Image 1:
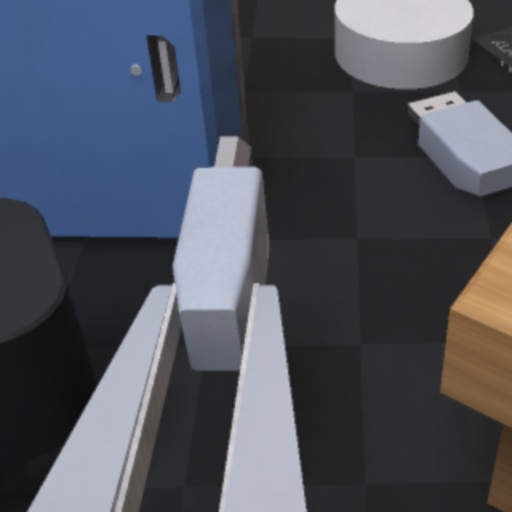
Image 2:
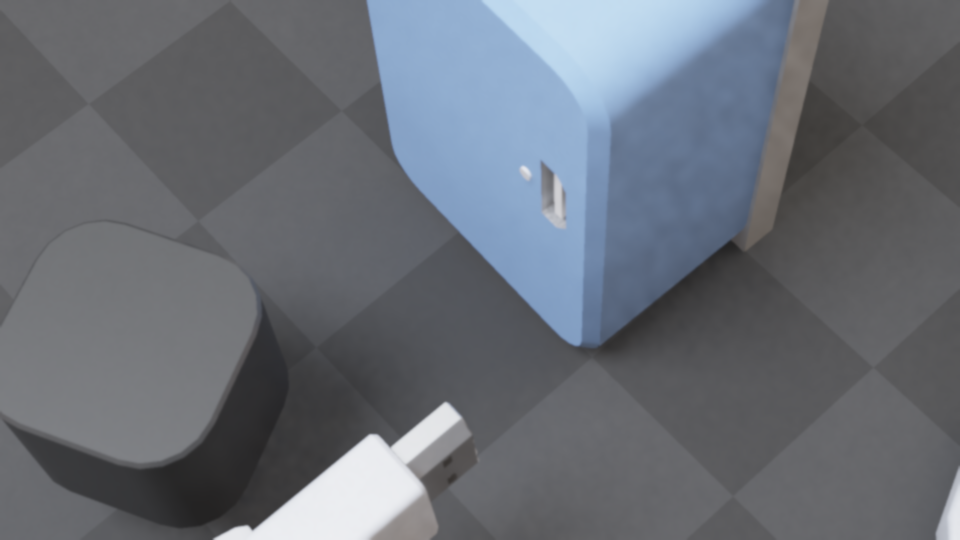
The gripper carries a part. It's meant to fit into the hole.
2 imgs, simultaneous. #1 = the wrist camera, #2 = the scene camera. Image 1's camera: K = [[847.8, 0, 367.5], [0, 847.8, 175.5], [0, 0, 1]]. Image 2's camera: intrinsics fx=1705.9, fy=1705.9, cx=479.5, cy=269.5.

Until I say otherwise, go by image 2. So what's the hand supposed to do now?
Move the part 16.3 mm toward the top of the picture and 5.6 mm away from the viewer. Then push it straight in.
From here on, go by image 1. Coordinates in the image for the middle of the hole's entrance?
(164, 69)
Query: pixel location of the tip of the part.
(239, 170)
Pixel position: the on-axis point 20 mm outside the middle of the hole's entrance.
(142, 132)
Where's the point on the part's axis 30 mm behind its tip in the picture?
(216, 316)
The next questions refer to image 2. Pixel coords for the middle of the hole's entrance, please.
(553, 199)
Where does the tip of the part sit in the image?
(464, 434)
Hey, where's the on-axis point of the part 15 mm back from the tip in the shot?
(369, 514)
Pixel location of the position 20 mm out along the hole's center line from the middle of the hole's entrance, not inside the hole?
(434, 291)
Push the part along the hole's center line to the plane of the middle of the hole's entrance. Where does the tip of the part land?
(643, 290)
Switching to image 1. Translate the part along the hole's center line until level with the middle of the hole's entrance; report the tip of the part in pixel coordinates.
(257, 72)
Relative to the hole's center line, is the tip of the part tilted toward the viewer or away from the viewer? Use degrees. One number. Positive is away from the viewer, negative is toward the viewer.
-1
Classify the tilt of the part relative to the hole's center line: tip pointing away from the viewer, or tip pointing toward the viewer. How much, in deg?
toward, 1°
